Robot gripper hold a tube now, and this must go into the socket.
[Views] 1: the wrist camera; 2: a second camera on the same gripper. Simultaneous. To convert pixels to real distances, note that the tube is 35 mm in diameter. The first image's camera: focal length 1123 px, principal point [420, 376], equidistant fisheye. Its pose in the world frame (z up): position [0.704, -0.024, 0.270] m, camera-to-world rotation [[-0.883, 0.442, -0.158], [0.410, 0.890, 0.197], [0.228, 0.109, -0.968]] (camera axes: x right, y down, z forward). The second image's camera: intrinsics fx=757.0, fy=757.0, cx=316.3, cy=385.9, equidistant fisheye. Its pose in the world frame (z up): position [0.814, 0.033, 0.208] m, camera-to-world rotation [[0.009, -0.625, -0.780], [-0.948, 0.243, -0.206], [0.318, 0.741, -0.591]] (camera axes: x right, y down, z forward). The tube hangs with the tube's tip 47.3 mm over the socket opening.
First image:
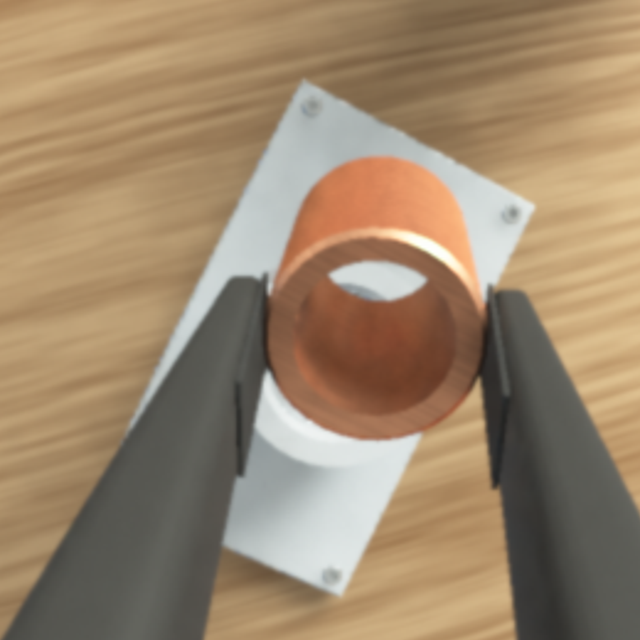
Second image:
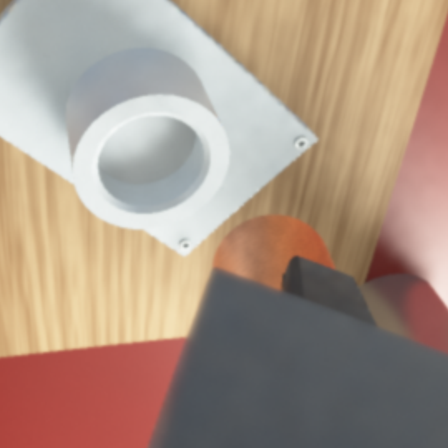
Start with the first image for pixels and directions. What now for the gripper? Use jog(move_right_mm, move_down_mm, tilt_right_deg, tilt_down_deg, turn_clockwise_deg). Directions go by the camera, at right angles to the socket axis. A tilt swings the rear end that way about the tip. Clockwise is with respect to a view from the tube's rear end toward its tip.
jog(-0.9, 29.2, 11, -16, 0)
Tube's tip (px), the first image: [379, 241]
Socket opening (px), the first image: [339, 362]
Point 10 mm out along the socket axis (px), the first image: [345, 367]
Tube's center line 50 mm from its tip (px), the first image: [375, 324]
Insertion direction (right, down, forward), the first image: [-0.23, -0.11, 0.97]
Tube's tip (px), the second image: [271, 270]
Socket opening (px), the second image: [152, 165]
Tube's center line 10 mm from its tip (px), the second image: [274, 285]
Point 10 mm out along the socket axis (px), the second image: [157, 182]
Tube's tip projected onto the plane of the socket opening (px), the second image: [232, 181]
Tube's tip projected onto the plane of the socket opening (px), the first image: [342, 242]
